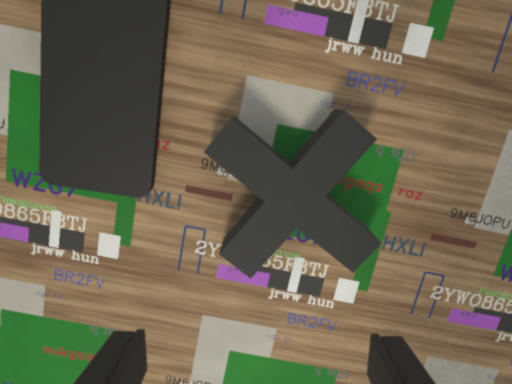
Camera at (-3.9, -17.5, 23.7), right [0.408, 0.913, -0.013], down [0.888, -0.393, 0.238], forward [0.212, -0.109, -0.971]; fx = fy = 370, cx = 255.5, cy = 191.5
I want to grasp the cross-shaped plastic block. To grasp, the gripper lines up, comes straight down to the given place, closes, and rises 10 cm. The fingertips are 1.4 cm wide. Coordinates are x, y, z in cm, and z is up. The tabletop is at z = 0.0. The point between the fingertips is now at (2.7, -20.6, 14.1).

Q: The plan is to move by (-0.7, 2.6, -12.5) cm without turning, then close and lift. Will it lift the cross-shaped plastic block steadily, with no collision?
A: Yes
